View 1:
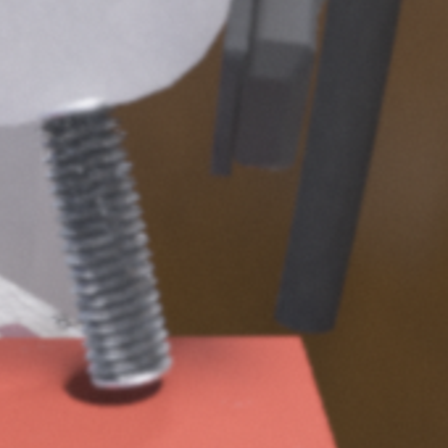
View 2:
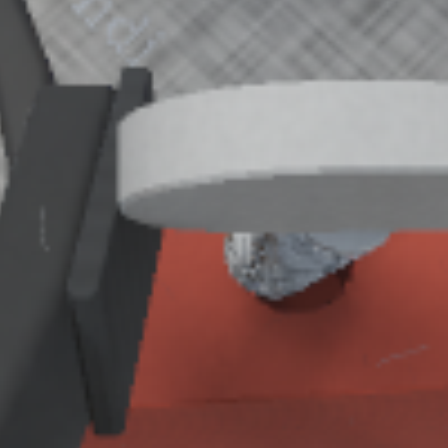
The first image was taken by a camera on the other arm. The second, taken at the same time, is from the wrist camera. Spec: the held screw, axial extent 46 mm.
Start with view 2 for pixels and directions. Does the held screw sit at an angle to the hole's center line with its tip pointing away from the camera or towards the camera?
away
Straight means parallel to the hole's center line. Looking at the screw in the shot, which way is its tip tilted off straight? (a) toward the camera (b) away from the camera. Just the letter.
b
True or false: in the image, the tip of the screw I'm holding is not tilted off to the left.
False
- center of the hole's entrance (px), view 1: [112, 383]
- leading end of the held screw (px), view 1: [132, 374]
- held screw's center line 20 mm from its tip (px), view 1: [85, 158]
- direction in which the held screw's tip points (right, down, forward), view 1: [0.20, 0.91, 0.36]
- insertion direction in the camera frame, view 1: [0.00, 0.86, 0.51]
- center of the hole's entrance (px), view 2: [297, 252]
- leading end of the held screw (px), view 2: [272, 247]
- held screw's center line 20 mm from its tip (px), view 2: [329, 205]
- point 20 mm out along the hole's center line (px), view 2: [298, 169]
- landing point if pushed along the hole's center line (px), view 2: [272, 251]
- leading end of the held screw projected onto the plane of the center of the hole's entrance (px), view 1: [132, 384]
